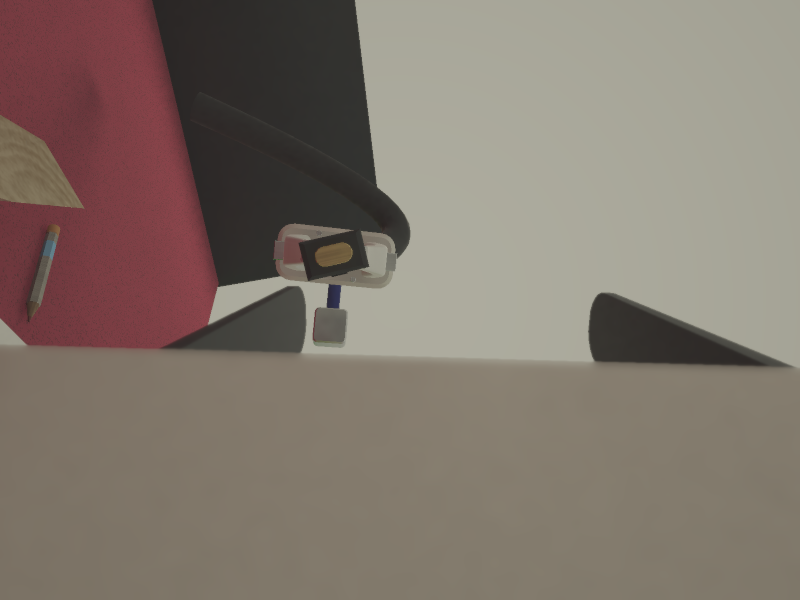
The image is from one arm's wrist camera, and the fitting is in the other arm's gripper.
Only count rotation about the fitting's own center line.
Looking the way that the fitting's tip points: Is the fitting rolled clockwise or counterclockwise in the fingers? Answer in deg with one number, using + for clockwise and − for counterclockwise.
19

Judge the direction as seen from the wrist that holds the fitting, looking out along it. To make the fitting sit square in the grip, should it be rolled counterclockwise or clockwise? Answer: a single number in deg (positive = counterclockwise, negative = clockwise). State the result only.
19

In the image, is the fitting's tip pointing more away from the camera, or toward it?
Toward
